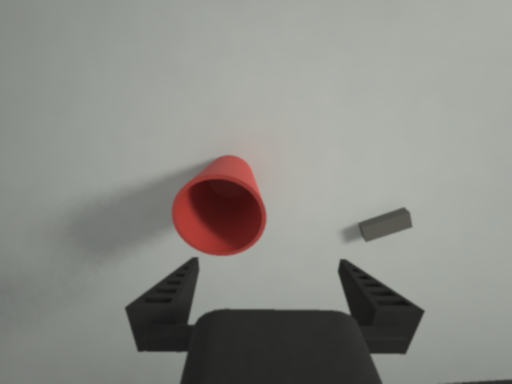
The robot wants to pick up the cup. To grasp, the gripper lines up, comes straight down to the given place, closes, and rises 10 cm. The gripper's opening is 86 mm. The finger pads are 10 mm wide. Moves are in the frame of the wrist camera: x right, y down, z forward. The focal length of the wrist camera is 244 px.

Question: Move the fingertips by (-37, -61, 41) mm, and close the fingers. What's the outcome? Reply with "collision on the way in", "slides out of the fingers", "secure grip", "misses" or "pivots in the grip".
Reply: slides out of the fingers

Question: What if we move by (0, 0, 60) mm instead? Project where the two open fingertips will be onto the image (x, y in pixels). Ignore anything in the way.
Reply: (215, 242) and (315, 244)

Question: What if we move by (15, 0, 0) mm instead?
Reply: (223, 263) and (363, 265)

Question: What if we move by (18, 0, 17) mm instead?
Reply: (231, 256) and (357, 258)

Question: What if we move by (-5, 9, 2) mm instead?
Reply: (191, 277) and (329, 279)
